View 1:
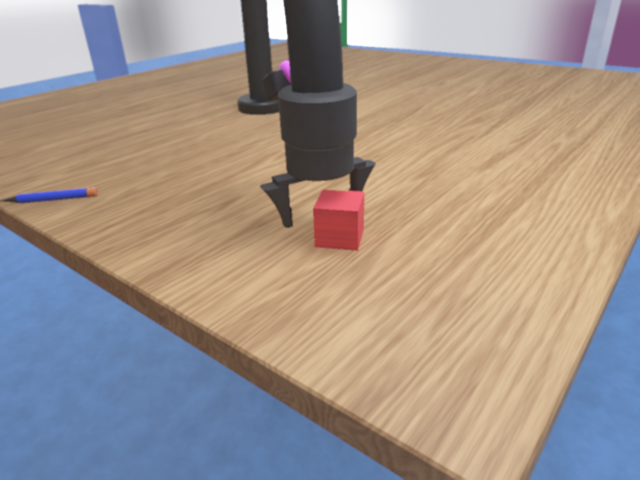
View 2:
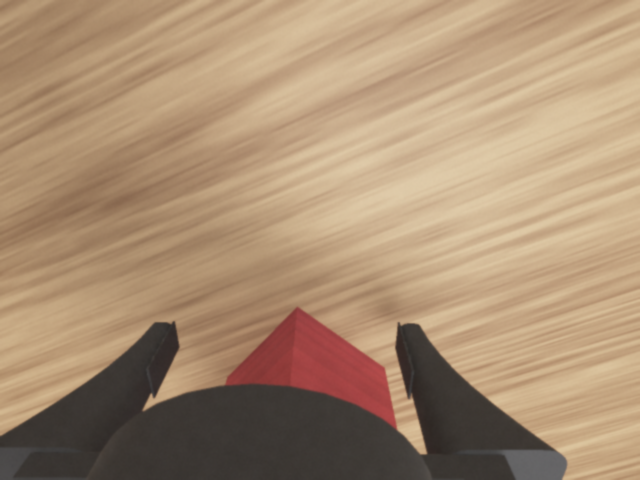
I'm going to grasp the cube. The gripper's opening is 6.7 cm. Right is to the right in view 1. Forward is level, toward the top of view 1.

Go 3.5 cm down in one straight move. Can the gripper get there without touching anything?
No
